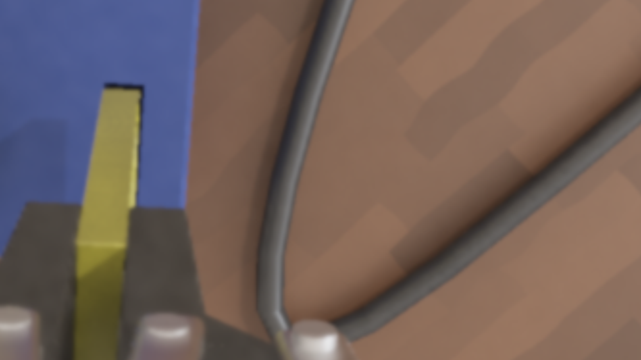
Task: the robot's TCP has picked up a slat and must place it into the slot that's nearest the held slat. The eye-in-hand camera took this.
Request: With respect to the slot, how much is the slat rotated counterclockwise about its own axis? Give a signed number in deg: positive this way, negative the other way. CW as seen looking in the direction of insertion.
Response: 1
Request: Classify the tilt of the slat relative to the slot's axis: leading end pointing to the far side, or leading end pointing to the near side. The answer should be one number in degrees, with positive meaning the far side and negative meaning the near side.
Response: 0
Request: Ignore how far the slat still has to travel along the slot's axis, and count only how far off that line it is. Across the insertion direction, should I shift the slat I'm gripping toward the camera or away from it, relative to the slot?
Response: I should shift it away from the camera.
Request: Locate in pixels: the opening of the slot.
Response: [120, 154]
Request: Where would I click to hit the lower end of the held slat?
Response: [118, 161]
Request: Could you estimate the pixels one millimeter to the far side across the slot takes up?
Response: 5.3
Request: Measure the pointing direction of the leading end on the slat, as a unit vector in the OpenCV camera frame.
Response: [0.02, -0.34, 0.94]
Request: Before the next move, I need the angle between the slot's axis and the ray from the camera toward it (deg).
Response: 18°
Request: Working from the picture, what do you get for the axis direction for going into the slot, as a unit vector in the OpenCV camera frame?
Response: [0.02, -0.34, 0.94]
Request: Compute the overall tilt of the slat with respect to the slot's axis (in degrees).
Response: 0°
